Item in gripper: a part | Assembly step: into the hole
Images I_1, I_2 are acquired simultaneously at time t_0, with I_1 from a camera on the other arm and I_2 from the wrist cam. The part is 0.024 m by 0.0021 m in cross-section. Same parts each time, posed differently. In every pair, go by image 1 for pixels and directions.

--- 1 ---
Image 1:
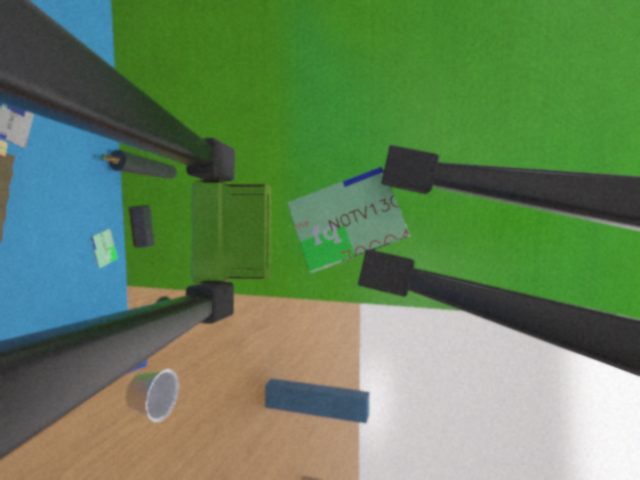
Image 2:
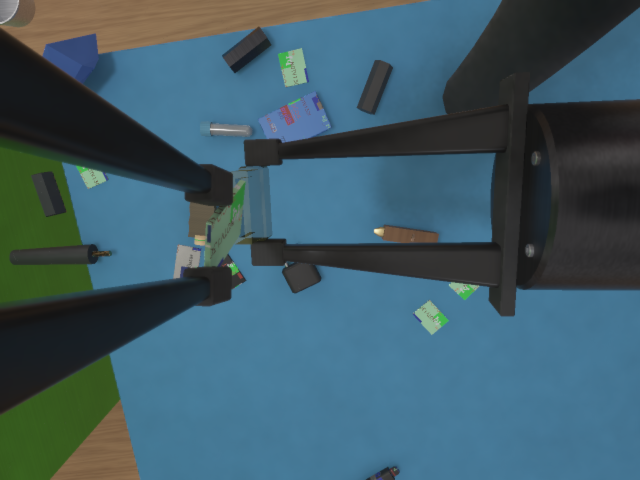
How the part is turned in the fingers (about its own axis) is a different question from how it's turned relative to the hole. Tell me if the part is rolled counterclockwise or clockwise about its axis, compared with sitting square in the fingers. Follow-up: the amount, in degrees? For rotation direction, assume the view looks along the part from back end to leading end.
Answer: clockwise, 17.0 degrees

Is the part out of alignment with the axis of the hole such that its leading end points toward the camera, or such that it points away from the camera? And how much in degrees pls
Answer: toward, 0.6 degrees
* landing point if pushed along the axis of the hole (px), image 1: (264, 237)
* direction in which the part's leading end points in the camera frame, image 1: [-0.93, 0.35, 0.10]
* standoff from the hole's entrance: 11 mm

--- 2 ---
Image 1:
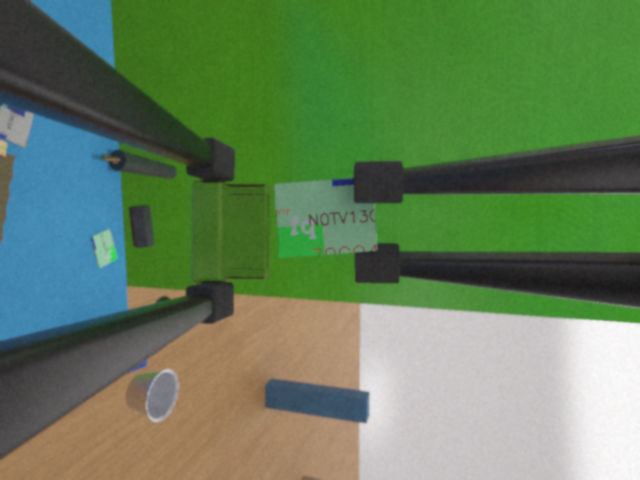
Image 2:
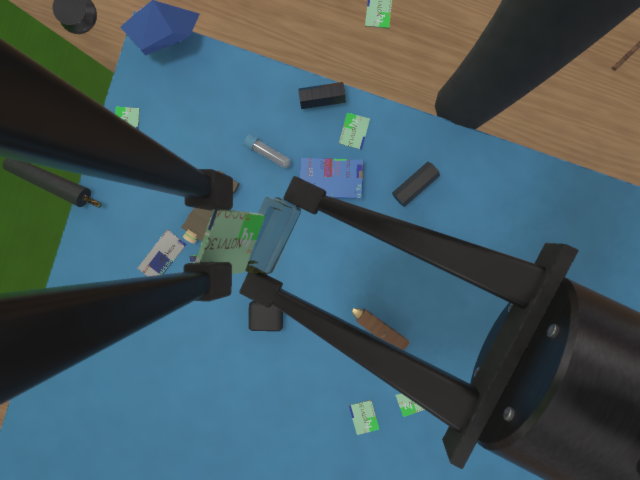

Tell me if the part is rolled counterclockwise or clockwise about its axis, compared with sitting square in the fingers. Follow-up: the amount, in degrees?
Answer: clockwise, 22.3 degrees

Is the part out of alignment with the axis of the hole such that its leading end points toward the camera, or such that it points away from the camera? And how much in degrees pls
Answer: toward, 7.9 degrees
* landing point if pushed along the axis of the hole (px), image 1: (267, 221)
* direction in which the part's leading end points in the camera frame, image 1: [-1.00, 0.08, -0.02]
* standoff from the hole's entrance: 3 mm
